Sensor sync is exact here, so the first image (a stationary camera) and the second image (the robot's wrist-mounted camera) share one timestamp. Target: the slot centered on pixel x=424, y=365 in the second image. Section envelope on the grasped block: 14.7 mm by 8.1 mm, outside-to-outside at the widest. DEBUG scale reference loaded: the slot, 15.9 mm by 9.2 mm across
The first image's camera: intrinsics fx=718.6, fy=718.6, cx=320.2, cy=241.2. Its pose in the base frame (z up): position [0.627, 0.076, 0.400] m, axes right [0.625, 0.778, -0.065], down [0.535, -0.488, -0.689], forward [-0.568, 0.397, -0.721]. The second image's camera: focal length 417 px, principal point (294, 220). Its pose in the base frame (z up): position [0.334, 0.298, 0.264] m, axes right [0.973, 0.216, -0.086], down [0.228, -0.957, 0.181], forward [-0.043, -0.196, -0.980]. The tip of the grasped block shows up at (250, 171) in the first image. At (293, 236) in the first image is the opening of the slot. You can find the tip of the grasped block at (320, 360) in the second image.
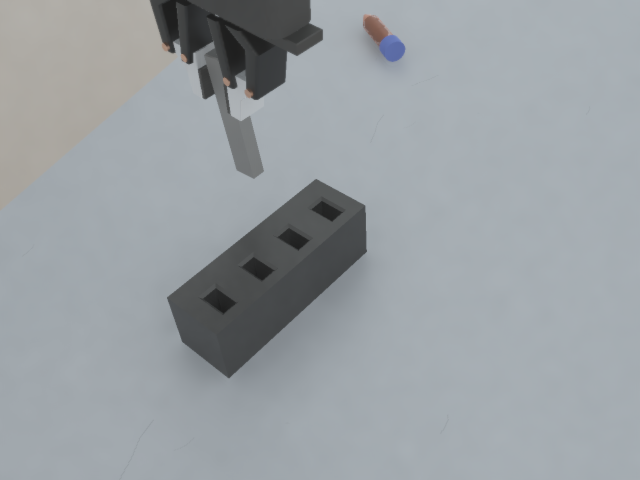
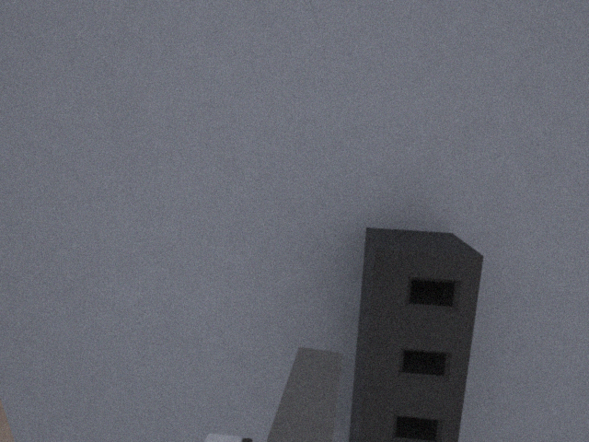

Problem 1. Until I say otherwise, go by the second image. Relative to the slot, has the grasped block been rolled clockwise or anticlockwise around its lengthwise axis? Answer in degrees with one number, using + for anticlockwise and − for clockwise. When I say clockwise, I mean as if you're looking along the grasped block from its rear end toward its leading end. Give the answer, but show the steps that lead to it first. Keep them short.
Across its leading end, its midline runs from (300, 357) to (340, 363)
Matched to the slot, that would run from (300, 357) to (340, 362)
So it's rolled about 1° clockwise
Answer: -1
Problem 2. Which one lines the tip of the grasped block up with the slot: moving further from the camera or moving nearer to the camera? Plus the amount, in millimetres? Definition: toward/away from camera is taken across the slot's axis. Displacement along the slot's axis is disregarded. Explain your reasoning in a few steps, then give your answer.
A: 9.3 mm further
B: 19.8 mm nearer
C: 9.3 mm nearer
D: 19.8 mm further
The second image: leading end at (320, 360), slot at (424, 365)
The first image: leading end at (250, 171), slot at (293, 236)
Let g be the gap along the axis, d the offset away from the second image's camera, and s the offset to the right in the second image
s ≈ -35.9 mm
In the second image it looks -12.2 mm out along the axis: 0.52 g + 0.84 d + 0.17 s = -12.2
In the first image it looks 40.1 mm out along the axis: 0.7 g - 0.6 d - 0.39 s = 40.1
Solving: g = 20.3 mm, d = -19.8 mm
Answer: D
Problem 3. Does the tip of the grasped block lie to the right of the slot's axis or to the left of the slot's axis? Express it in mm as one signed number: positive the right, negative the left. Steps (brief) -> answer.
Leading end at (320, 360), slot at (424, 365)
Gap along the axis ≈ 20.4 mm
Pushed straight in, it lands at (321, 333)
Its miss has a component of 94.7 px to the left
Scale that way ≈ 2.64 px/mm
Offset = 94.7 / 2.64 = 35.9 mm
Answer: -35.9
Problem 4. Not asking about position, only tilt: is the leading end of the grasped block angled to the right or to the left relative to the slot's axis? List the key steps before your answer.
Leading end at (320, 360)
30 mm back along its center line: (307, 417)
If it were straight, that would be at (317, 417)
The difference has a component of 10.3 px to the left
At about 3.71 px/mm, that's 10.3 / 3.71 = 2.8 mm
Its rear end leans asin(2.8 / 30) = 5° that way, so its leading end points to the right
Answer: right
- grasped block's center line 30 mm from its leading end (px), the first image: (238, 128)
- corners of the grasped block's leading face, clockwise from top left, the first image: (238, 170), (246, 164), (262, 172), (254, 178)
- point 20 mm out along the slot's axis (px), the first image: (289, 210)
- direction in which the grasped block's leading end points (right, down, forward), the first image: [0.14, 0.72, 0.68]
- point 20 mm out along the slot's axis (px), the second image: (438, 396)
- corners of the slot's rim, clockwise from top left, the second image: (404, 352), (447, 356), (444, 378), (402, 374)
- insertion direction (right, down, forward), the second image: [0.09, -0.18, 0.98]
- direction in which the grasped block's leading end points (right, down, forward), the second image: [0.18, -0.19, 0.97]
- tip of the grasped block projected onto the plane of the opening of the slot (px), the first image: (255, 197)
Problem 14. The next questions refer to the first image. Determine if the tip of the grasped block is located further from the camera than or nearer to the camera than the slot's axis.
further
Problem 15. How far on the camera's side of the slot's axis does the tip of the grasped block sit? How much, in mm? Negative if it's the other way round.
-36.8
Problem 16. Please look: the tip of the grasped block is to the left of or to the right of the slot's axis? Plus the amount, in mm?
left, 18.1 mm
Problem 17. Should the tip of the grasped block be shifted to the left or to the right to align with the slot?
right
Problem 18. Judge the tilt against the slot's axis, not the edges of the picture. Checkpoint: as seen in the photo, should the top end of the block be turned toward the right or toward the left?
right
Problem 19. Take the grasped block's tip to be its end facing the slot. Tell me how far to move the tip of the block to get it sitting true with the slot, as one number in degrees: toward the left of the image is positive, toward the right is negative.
4°
